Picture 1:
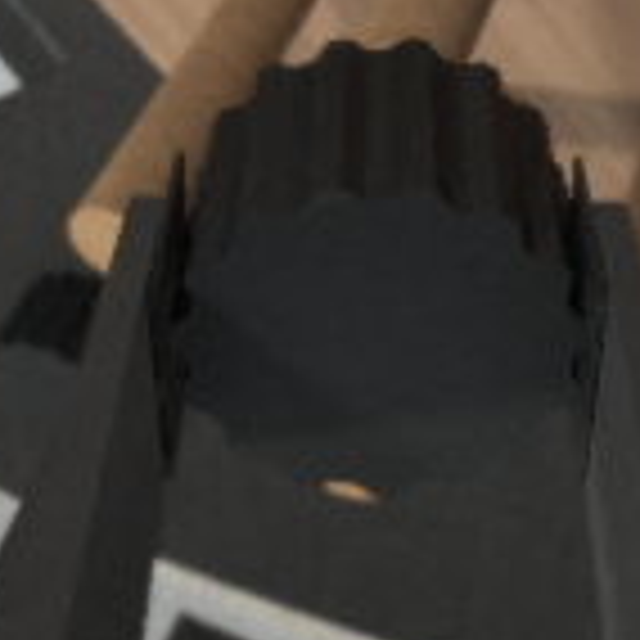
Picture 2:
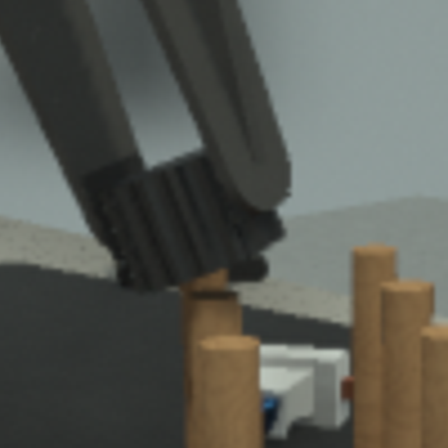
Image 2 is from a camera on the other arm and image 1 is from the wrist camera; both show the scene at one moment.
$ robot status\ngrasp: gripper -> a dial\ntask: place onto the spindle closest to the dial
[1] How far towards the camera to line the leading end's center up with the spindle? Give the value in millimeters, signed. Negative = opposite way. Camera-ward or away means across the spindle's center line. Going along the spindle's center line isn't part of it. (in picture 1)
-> 1.3

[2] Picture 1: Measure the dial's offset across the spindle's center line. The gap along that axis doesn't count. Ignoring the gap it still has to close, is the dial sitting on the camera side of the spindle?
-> No

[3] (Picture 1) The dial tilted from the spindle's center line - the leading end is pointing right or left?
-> Left

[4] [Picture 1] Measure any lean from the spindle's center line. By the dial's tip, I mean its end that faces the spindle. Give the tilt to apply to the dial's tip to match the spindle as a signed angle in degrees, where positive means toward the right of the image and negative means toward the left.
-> +14°

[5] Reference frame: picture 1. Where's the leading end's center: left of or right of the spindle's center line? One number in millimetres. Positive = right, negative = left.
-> 2.5

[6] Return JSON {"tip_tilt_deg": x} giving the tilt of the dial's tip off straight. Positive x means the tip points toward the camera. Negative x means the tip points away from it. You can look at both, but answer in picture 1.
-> {"tip_tilt_deg": -14}

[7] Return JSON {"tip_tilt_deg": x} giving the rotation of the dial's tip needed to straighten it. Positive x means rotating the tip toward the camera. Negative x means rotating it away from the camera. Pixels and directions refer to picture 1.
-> {"tip_tilt_deg": 14}
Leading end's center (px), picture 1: (380, 193)
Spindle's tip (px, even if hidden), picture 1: (375, 127)
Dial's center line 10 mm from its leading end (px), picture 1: (380, 278)
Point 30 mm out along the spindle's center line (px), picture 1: (221, 430)
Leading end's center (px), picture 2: (211, 263)
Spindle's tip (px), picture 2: (214, 294)
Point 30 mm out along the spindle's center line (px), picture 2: (207, 112)
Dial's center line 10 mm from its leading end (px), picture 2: (189, 207)
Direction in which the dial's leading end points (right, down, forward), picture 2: [0.36, 0.91, 0.19]
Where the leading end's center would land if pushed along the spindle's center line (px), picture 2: (212, 291)
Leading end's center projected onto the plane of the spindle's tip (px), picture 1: (400, 152)

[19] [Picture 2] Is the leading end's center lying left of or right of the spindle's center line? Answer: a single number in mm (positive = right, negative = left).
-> -0.3

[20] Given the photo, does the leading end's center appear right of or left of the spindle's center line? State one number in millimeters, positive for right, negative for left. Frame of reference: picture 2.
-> -0.3
